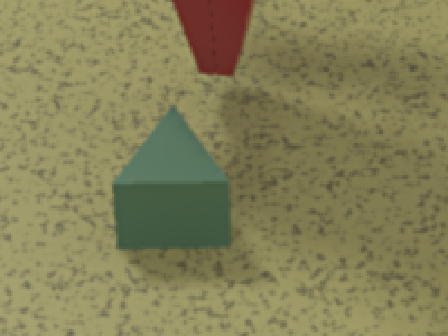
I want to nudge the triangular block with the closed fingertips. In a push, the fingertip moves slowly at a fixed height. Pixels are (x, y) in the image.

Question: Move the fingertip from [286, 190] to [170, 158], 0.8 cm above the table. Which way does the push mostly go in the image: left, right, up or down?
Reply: left

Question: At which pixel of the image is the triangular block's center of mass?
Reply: [173, 188]

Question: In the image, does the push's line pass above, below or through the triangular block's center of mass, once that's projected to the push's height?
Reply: Above it

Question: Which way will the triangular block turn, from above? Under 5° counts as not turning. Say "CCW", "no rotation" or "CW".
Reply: CCW
